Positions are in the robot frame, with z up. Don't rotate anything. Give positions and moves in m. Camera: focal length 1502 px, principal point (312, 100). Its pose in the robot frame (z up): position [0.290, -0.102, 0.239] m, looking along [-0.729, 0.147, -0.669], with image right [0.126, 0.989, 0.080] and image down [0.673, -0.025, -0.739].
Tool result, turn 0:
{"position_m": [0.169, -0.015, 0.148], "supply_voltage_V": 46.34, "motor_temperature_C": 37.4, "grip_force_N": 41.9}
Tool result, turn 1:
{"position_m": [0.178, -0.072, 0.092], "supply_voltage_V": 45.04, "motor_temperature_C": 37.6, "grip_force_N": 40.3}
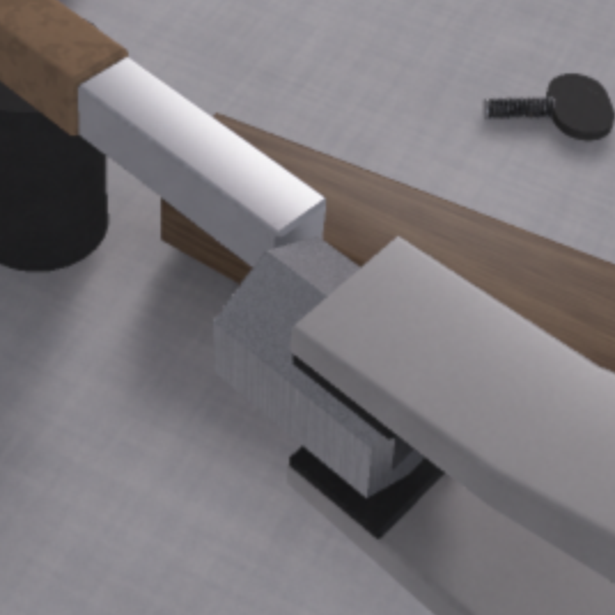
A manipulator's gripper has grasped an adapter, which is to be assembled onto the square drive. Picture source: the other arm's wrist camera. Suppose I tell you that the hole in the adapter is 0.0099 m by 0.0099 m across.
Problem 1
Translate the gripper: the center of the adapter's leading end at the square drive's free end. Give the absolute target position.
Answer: [0.172, -0.067, 0.097]
